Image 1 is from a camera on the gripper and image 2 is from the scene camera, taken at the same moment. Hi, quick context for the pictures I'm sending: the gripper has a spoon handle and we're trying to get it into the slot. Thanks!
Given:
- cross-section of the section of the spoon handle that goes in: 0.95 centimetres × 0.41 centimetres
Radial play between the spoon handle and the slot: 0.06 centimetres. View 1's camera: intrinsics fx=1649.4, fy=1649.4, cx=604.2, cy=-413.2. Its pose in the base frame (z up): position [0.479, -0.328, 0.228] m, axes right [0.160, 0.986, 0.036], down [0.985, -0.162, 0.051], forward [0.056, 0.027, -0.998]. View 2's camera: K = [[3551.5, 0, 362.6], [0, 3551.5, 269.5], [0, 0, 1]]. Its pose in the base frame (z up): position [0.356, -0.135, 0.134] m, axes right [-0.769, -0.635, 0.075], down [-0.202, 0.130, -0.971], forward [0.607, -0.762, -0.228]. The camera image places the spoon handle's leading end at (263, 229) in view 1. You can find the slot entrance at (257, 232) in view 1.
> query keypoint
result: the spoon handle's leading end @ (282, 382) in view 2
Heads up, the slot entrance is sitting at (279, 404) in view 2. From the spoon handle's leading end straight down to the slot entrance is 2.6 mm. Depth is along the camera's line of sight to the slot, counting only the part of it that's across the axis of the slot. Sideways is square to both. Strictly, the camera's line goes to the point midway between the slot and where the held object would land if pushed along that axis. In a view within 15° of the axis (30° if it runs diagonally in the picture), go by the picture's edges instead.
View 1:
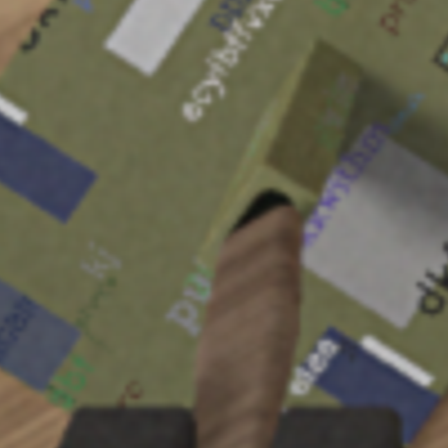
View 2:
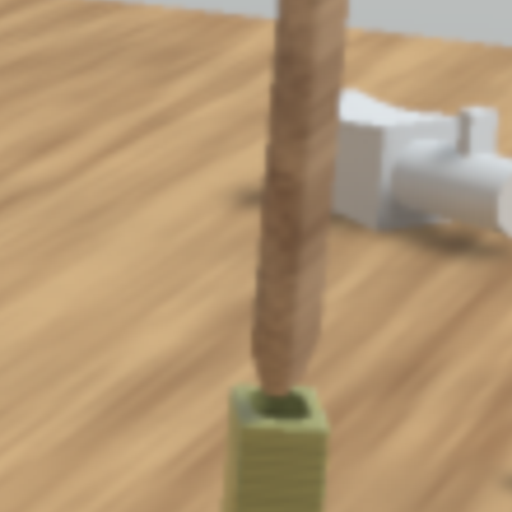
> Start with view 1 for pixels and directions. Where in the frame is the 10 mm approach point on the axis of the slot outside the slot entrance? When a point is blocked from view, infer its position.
(241, 274)
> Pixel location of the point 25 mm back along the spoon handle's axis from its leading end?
(253, 300)
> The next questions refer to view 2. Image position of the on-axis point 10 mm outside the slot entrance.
(287, 297)
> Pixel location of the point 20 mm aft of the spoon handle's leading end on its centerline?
(299, 178)
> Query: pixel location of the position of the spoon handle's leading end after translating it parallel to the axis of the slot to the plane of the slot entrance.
(280, 409)
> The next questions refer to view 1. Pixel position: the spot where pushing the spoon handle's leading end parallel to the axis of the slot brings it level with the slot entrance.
(267, 219)
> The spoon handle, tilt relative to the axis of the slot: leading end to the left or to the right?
Left
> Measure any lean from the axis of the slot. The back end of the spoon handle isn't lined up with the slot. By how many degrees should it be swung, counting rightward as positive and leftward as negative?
-4°
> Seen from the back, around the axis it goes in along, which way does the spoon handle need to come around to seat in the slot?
Counterclockwise
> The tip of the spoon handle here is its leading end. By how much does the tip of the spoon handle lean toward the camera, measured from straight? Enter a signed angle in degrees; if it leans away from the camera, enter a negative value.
-12°
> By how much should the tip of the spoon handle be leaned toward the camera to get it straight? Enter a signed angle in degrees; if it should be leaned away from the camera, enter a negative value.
12°
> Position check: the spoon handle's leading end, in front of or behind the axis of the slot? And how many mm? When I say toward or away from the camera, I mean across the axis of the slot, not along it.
In front, 1.7 mm
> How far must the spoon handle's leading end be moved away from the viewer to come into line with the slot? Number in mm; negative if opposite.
1.7
